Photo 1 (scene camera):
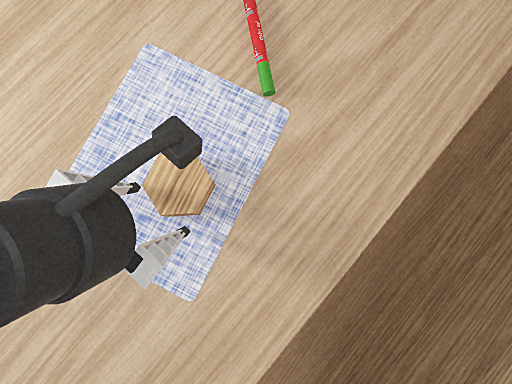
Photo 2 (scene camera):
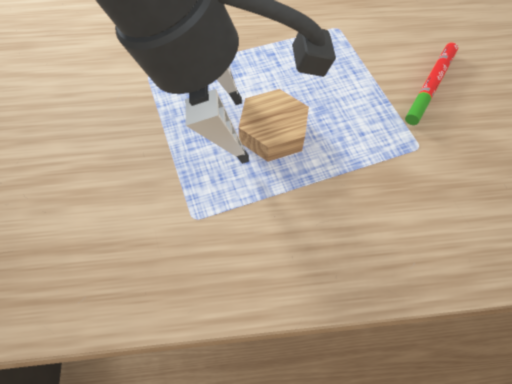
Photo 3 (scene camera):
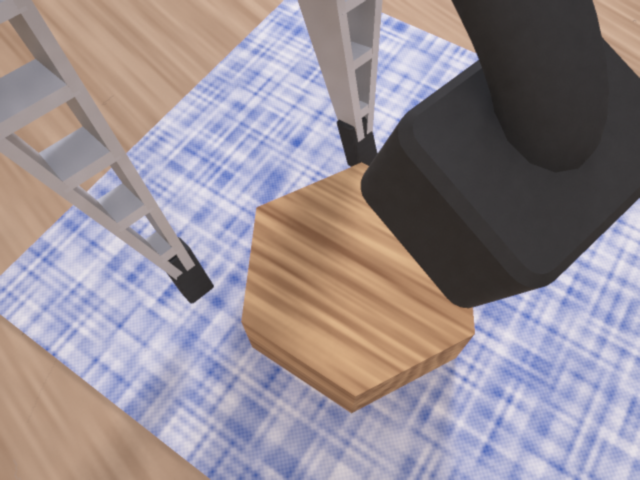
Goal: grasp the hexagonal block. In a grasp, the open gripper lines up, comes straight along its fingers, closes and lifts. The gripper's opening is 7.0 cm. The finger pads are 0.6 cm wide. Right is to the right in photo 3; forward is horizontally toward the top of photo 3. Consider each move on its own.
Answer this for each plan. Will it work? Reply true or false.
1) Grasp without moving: false
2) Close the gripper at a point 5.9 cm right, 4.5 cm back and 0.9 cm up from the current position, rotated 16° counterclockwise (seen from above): false
